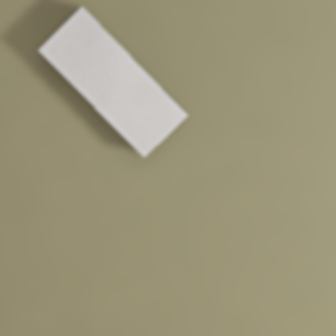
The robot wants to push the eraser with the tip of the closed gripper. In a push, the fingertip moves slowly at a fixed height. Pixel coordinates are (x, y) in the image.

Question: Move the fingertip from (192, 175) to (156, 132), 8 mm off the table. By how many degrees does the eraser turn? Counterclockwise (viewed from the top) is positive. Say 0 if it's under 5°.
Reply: 0
